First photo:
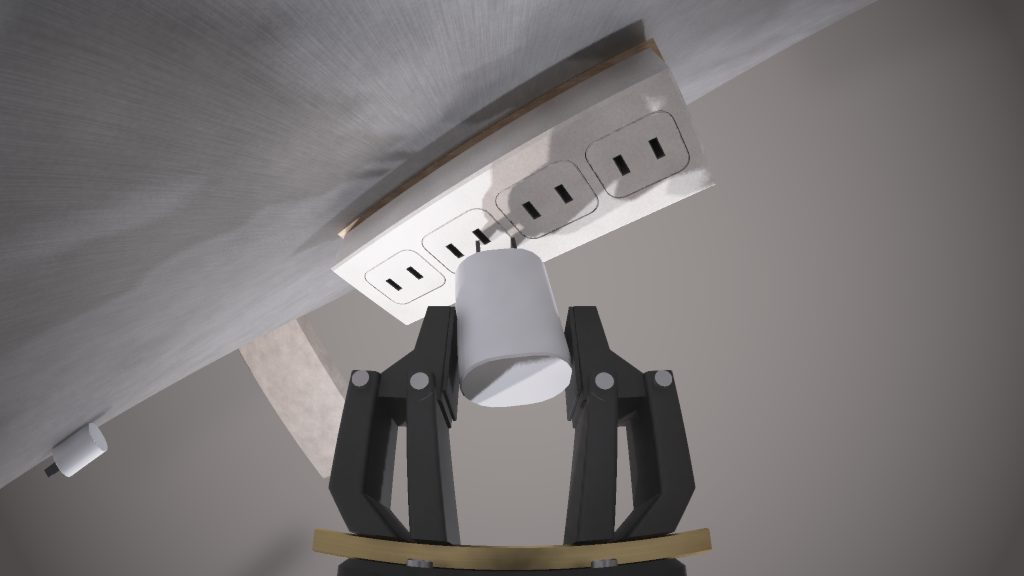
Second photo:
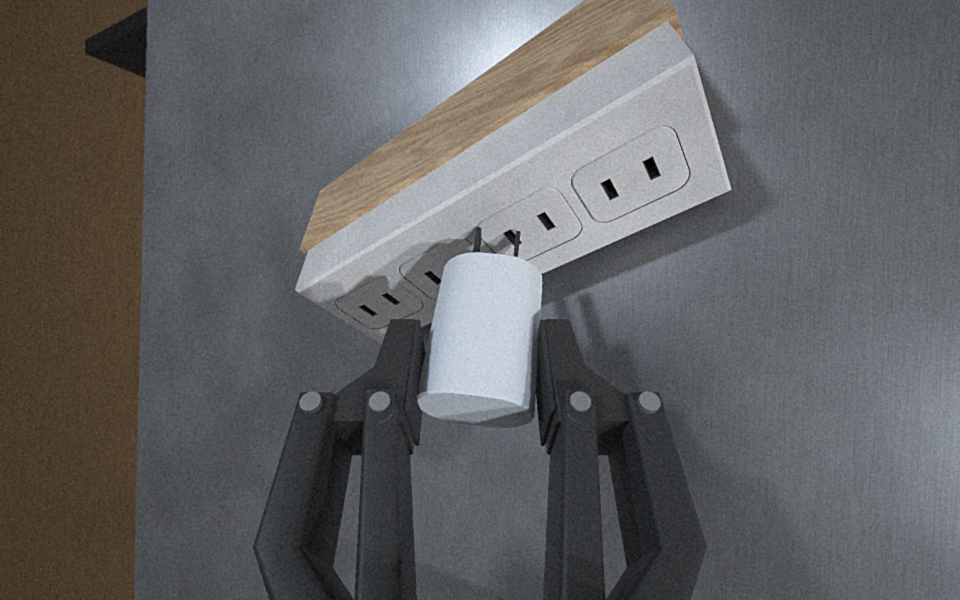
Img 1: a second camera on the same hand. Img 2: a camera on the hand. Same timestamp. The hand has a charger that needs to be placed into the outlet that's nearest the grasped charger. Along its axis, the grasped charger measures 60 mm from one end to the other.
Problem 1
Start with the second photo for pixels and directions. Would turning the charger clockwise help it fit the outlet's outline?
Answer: No.
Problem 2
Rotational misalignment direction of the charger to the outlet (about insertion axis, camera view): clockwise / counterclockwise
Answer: clockwise
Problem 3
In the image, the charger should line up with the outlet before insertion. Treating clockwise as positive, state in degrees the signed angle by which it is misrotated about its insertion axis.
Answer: +35°
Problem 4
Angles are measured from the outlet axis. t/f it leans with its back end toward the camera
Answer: false
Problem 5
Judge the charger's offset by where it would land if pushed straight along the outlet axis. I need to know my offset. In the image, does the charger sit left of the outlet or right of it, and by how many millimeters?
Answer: Left of it, 10 mm
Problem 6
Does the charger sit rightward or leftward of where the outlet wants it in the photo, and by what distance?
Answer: Leftward, 10 mm
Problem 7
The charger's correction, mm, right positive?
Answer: 10 mm
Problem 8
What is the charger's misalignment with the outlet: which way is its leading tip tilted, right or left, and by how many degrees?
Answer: Right, 9 degrees
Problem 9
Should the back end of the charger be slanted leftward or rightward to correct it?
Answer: It should be slanted rightward.
